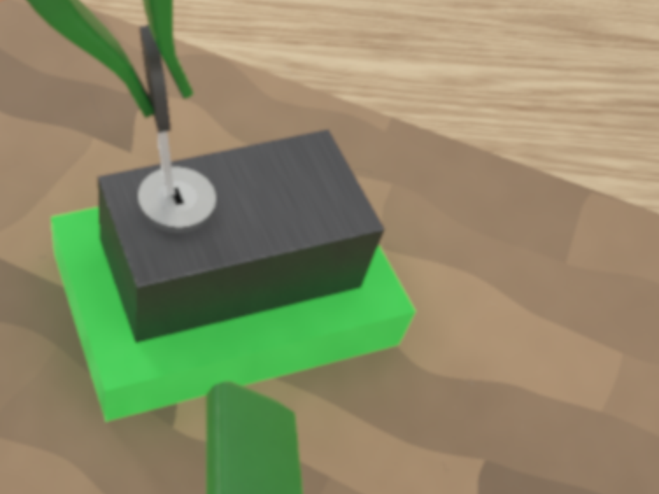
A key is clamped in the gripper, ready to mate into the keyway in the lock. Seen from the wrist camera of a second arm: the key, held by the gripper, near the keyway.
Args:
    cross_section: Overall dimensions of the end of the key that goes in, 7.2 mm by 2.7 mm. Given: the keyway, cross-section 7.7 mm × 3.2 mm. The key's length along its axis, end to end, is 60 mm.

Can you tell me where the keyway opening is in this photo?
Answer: (177, 196)
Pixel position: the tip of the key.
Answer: (169, 193)
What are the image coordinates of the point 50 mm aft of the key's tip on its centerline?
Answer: (153, 68)
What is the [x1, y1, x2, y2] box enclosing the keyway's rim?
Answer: [168, 186, 185, 205]
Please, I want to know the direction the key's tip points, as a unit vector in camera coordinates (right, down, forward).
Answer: [0.10, 0.63, 0.77]
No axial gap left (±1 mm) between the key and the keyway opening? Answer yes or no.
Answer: Yes
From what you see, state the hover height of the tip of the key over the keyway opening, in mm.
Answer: 0.9 mm
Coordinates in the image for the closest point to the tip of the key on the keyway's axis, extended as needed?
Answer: (177, 194)
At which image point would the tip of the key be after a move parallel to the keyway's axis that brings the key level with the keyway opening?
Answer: (169, 195)
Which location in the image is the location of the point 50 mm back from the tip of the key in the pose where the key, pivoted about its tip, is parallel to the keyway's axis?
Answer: (178, 78)
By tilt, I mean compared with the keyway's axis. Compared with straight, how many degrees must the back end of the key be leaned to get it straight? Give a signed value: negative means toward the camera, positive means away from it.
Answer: -5°
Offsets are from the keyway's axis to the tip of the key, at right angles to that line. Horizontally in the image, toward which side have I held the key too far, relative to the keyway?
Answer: The left.
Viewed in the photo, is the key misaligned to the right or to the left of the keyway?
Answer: Left
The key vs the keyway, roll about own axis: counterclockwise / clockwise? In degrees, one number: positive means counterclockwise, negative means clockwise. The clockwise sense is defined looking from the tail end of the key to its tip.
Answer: -8
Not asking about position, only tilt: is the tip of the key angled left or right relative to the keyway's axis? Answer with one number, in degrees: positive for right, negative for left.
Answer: +8
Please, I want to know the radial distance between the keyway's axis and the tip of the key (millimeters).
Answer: 2.5 mm
